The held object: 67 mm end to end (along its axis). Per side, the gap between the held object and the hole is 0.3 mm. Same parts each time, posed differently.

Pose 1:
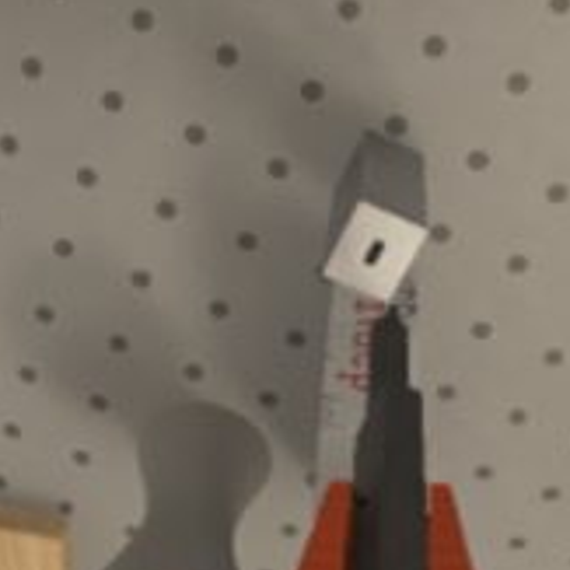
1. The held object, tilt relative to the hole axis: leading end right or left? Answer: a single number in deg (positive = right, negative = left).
+0.1
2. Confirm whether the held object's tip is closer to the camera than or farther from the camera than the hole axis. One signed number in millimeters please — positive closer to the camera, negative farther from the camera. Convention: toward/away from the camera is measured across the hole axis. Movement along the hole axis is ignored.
-2.1
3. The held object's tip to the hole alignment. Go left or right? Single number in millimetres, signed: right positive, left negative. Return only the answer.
-2.5
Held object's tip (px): (388, 316)
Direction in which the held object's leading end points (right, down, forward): [-0.10, -0.42, 0.90]

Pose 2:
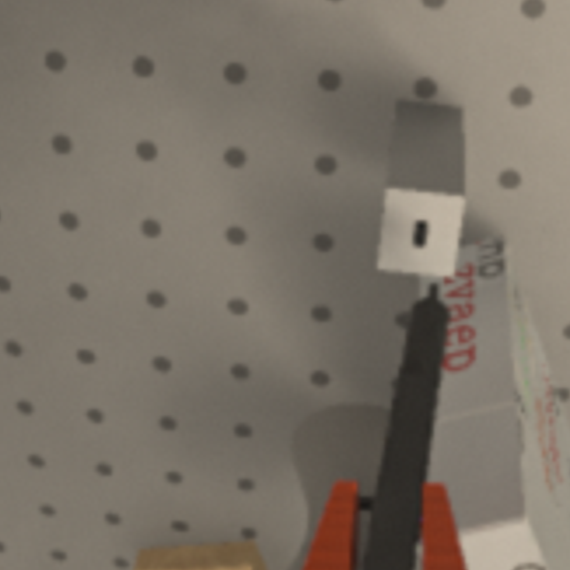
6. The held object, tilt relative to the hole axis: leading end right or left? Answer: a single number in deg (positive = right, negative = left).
+4.7
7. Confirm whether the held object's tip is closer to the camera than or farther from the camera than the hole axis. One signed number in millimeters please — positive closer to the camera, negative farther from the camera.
-3.6
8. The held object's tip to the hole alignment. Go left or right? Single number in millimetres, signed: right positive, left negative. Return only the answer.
-2.3
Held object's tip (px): (433, 294)
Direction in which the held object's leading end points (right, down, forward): [0.02, -0.50, 0.87]

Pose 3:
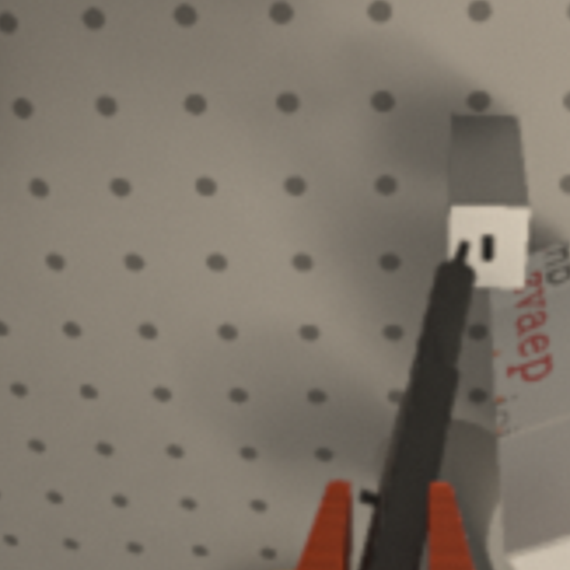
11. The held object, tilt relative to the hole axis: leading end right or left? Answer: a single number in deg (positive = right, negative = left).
+10.3
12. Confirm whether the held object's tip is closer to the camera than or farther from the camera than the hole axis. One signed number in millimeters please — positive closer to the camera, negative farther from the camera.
+7.0
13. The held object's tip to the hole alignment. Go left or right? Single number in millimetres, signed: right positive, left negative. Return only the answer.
+3.8
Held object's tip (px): (461, 249)
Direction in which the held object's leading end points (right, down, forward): [0.12, -0.66, 0.74]

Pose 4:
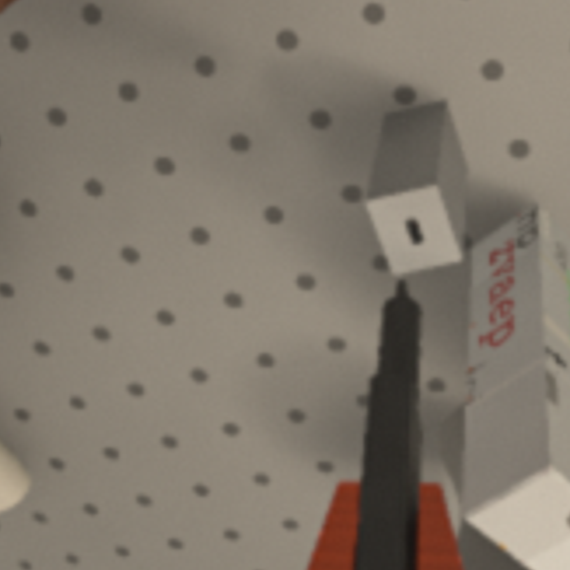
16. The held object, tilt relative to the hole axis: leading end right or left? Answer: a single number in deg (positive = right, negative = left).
-2.3
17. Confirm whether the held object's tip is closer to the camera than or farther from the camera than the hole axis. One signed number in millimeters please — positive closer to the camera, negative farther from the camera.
+1.2
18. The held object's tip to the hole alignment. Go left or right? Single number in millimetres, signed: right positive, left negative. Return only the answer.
+0.5
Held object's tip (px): (403, 292)
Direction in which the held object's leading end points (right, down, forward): [-0.06, -0.51, 0.86]

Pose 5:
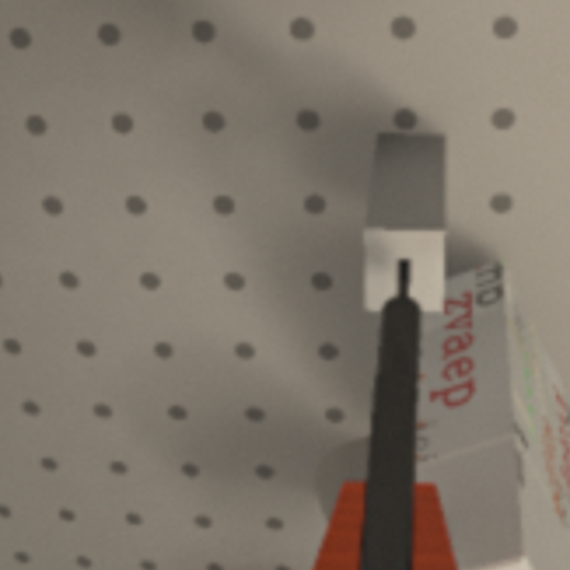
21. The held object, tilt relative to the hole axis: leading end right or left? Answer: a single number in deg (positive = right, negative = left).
0.0
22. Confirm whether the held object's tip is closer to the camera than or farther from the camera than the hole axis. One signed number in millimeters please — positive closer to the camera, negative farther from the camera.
0.0
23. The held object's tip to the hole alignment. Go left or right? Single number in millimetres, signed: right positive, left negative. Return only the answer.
0.0
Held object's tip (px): (403, 292)
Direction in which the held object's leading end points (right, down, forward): [-0.06, -0.51, 0.86]

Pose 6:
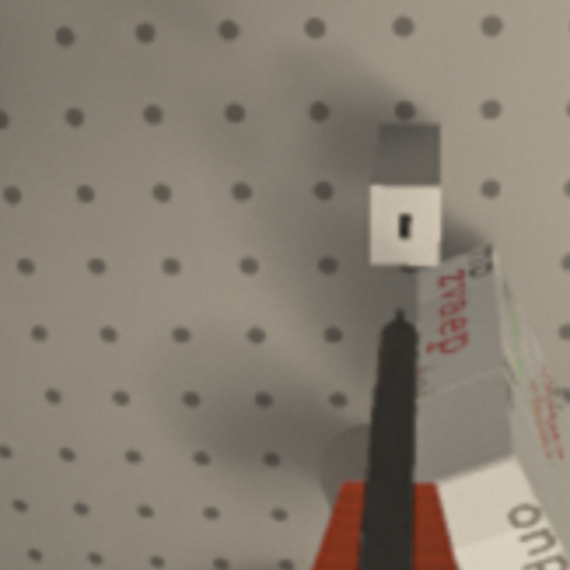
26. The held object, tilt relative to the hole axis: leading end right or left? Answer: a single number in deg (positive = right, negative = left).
0.0
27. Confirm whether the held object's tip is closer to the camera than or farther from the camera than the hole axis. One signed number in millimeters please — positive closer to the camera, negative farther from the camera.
-2.6
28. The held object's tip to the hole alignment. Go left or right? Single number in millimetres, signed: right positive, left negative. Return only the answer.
-0.2
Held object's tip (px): (400, 320)
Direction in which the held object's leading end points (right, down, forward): [-0.07, -0.40, 0.91]

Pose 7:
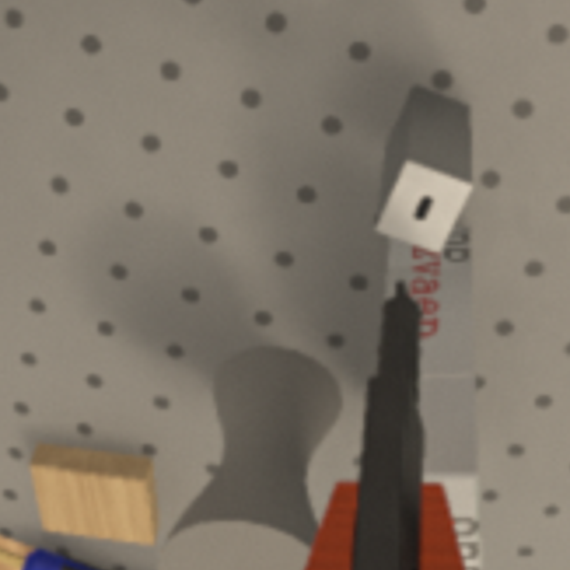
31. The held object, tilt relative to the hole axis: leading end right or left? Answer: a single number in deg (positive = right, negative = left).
0.0
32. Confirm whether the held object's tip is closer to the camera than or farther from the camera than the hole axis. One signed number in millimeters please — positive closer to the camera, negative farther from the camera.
+2.3
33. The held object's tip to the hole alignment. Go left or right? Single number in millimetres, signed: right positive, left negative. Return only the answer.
+2.4
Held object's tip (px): (403, 292)
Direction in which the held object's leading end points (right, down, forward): [-0.06, -0.51, 0.86]
